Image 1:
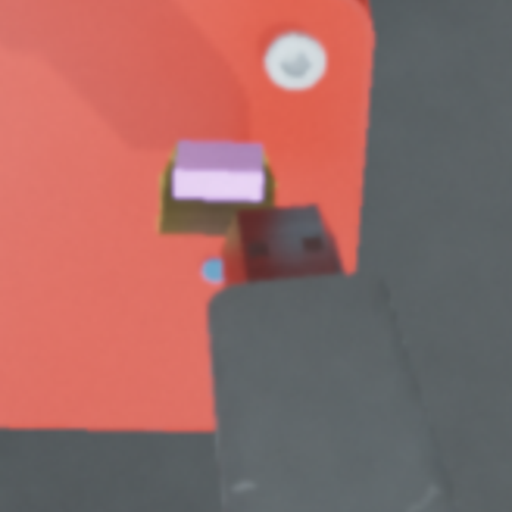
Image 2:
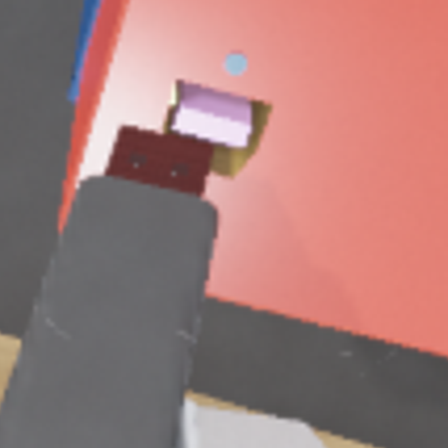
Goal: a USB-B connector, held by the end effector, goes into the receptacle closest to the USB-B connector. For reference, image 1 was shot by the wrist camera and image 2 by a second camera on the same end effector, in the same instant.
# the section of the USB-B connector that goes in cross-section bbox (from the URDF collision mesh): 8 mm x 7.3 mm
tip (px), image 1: [278, 251]
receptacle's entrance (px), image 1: [218, 190]
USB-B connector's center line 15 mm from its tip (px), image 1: [304, 376]
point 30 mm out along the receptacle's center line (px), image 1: [200, 451]
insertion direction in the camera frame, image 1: [-0.06, -0.42, 0.90]
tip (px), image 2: [159, 170]
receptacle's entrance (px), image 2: [212, 131]
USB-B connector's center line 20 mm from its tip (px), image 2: [125, 297]
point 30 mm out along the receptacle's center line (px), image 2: [213, 316]
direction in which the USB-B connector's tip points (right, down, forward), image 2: [0.15, -0.54, 0.83]
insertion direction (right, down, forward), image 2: [0.05, -0.55, 0.84]
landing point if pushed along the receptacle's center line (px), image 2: [162, 122]
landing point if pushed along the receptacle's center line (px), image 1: [278, 187]

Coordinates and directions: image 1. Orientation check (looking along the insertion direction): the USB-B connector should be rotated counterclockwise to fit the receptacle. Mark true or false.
False

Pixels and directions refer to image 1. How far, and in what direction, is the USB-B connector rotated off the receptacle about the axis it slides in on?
5.1 degrees counterclockwise

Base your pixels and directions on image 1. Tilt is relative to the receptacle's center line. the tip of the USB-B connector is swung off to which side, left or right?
left

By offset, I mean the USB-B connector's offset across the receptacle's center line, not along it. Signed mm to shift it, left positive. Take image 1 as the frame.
4.5 mm

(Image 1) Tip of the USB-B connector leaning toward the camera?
No

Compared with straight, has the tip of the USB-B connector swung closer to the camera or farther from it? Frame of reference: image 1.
farther
